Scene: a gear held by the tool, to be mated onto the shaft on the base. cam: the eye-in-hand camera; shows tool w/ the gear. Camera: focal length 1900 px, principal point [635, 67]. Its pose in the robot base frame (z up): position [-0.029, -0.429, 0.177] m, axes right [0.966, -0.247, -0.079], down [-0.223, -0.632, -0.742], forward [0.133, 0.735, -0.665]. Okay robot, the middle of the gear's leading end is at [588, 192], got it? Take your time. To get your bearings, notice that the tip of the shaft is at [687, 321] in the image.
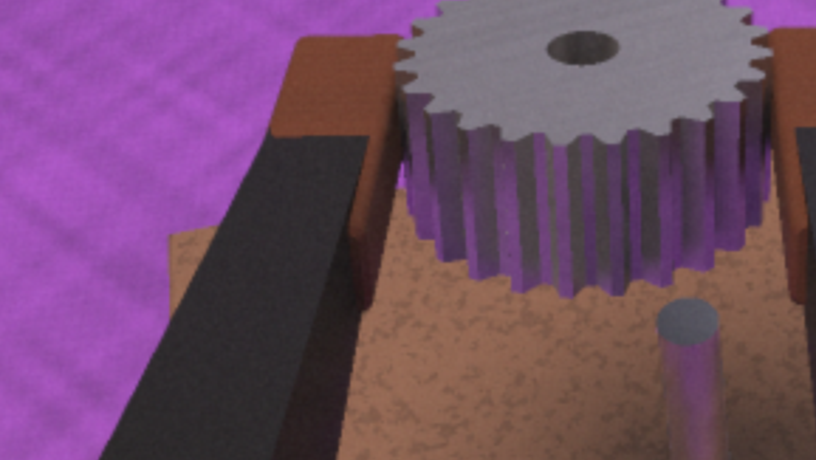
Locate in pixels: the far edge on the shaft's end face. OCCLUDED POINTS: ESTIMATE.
[684, 297]

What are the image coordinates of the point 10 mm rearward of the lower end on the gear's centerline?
[584, 82]

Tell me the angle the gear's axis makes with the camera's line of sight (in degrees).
57°

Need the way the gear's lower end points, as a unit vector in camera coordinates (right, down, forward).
[0.02, 0.88, 0.48]

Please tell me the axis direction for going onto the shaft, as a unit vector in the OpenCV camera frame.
[0.08, 0.74, 0.67]

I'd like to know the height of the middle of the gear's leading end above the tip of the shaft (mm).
12.7 mm

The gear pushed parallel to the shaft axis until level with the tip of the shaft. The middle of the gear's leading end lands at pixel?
[603, 297]

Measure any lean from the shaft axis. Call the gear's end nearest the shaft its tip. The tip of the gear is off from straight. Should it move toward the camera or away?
away

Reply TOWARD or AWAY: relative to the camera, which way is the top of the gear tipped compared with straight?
AWAY

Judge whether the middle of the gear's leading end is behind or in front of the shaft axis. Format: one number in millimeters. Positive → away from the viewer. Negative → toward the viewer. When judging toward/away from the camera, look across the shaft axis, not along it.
+3.6

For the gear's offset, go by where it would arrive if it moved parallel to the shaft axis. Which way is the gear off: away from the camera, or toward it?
away

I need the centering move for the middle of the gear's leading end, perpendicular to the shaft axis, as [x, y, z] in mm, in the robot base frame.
[6.0, -4.7, 0.0]

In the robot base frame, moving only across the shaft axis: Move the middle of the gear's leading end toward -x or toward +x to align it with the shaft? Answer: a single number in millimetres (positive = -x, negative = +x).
-6.0

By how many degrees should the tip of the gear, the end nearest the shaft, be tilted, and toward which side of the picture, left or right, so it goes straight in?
4° to the right

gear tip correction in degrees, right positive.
4

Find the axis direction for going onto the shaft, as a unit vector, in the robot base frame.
[0.00, 0.00, -1.00]

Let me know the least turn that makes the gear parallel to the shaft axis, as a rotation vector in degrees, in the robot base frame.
[12, -6, 0]
